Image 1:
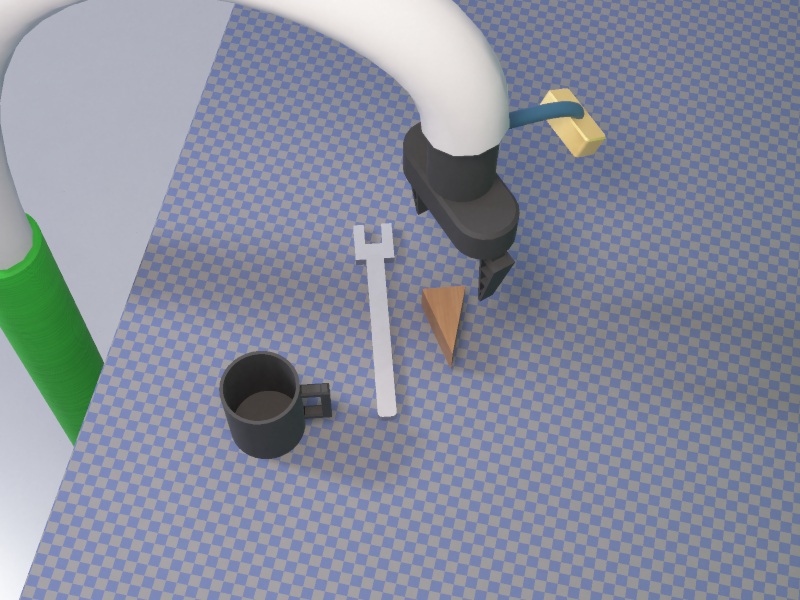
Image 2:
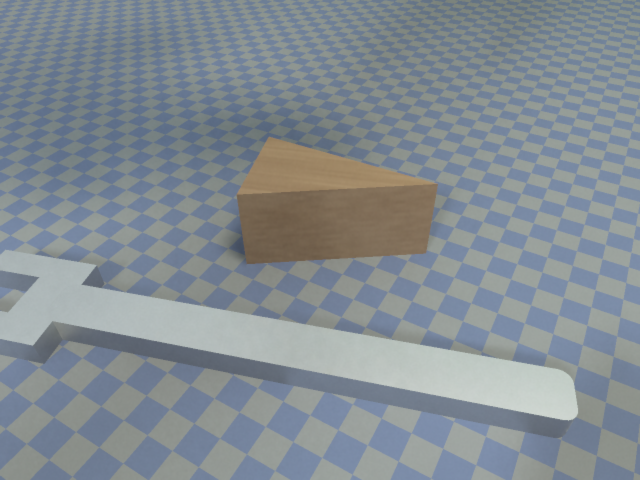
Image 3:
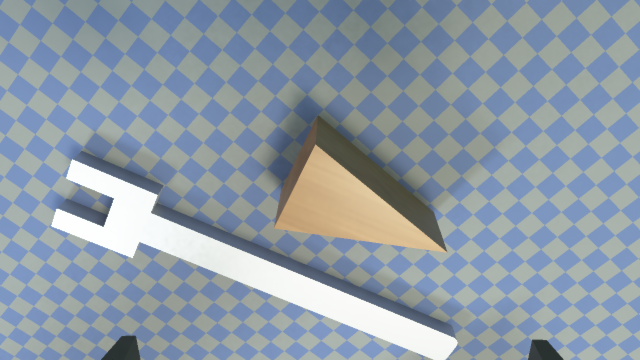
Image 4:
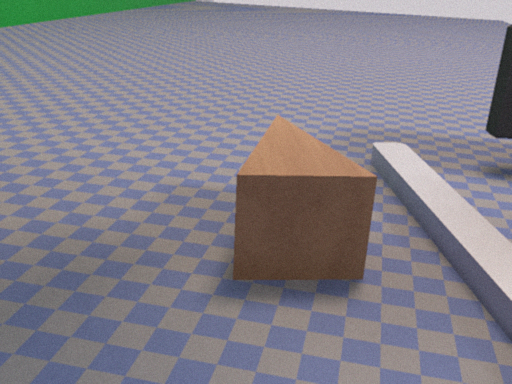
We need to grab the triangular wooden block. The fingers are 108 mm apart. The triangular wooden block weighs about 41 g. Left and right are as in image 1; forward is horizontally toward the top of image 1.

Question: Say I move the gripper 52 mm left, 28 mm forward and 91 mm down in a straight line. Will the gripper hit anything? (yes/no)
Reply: no
